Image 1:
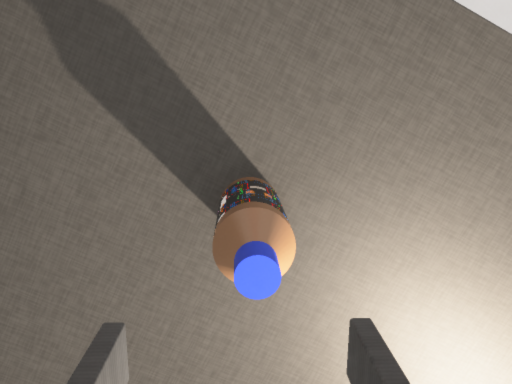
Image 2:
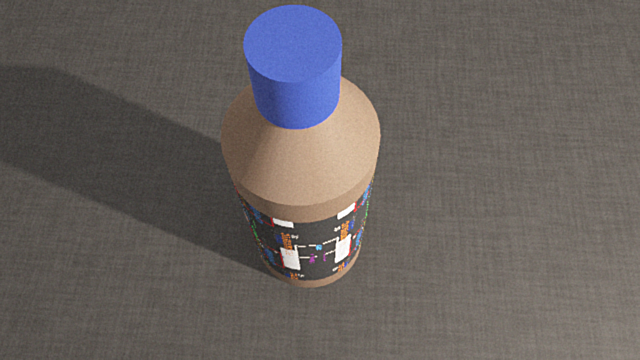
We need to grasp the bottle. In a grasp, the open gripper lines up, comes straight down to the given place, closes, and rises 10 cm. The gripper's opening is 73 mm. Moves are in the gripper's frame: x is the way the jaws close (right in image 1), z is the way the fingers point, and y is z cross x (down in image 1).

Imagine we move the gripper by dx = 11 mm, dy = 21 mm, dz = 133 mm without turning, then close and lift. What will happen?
It's held firmly, and lifts cleanly.
